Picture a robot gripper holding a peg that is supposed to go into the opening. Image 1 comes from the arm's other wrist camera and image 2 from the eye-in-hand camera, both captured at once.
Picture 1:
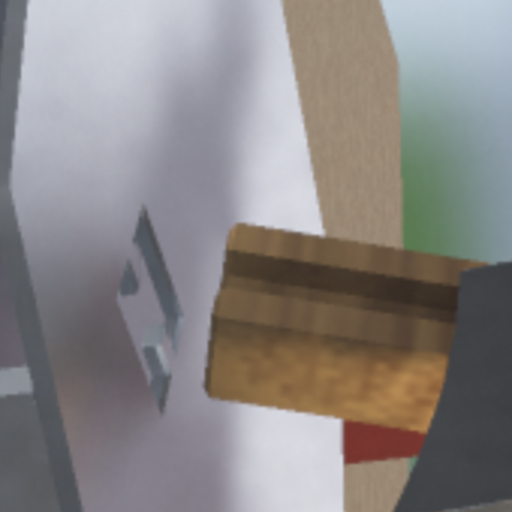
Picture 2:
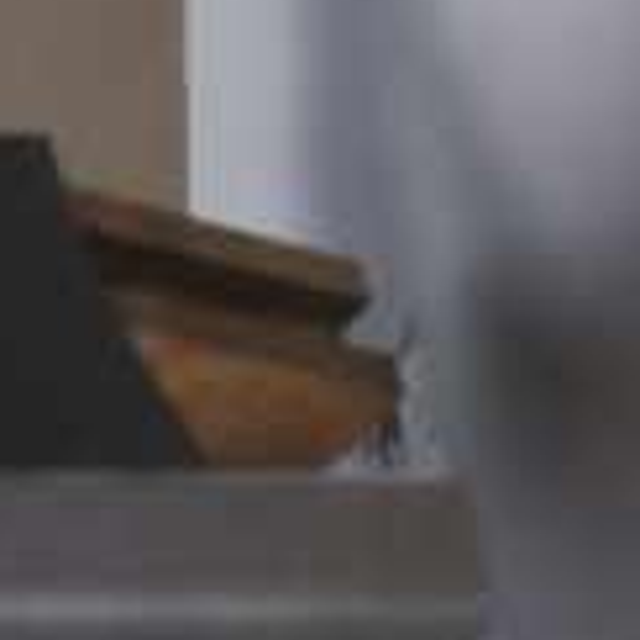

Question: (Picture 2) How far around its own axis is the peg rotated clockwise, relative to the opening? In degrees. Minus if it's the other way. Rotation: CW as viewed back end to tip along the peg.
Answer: -8.8
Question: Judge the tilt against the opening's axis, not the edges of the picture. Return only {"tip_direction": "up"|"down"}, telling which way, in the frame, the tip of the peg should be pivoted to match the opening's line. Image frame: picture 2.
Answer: {"tip_direction": "up"}
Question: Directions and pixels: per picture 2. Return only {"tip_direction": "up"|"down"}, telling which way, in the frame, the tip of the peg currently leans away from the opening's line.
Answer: {"tip_direction": "down"}
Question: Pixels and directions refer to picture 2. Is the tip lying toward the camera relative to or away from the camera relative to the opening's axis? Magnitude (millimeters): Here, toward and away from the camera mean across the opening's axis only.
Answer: toward, 1 mm
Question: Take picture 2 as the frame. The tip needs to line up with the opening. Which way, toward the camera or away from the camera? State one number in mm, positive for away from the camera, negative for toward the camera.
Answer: 1
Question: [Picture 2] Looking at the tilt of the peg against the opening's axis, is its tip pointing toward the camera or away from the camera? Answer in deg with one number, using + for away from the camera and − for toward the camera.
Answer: 18.6
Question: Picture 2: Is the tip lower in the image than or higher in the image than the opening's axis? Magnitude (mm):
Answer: higher, 4 mm
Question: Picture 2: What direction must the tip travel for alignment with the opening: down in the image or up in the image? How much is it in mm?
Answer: down, 4 mm
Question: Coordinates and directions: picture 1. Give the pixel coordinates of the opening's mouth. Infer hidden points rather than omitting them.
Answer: [152, 308]
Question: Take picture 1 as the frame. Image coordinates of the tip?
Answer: [216, 308]
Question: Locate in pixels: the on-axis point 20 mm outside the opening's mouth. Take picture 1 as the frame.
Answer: [373, 279]
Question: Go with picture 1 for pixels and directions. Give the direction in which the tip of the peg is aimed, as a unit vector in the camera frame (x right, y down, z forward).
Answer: [-0.99, -0.16, -0.04]
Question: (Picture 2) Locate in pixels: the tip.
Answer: [340, 378]
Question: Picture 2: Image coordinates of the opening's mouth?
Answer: [397, 440]
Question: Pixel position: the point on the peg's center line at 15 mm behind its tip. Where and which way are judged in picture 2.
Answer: [159, 334]
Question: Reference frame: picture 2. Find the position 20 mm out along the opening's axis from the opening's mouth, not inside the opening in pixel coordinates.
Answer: [114, 429]
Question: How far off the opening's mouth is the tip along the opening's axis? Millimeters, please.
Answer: 5 mm
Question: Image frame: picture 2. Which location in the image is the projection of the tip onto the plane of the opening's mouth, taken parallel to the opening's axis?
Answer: [404, 380]
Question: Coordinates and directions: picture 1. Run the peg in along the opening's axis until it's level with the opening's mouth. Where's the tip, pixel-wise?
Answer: [167, 315]
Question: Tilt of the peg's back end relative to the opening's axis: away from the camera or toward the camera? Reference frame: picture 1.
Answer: away
